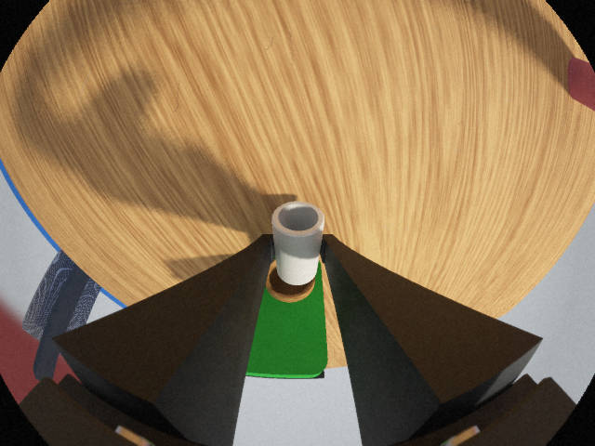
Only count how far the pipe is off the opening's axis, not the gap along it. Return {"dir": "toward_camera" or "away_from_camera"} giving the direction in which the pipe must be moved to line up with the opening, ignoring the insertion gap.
{"dir": "toward_camera"}

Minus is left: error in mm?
5.4 mm
